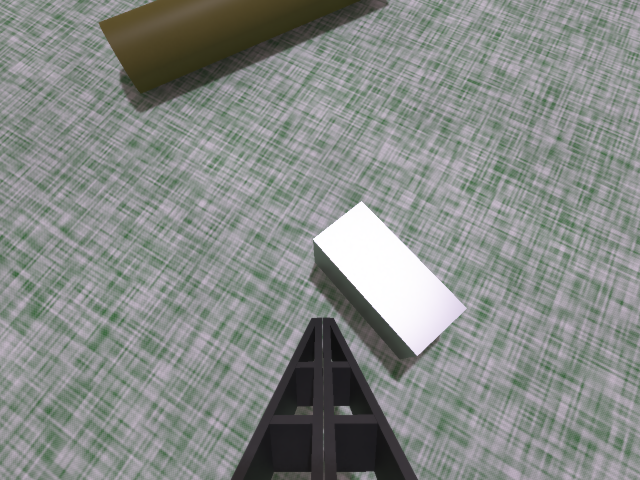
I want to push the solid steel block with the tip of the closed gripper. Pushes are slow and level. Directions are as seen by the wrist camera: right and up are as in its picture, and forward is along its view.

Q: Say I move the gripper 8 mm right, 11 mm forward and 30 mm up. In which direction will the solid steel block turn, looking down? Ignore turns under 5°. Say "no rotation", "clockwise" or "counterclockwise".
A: clockwise

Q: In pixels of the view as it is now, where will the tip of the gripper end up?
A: (342, 246)

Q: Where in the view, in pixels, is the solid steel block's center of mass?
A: (381, 282)
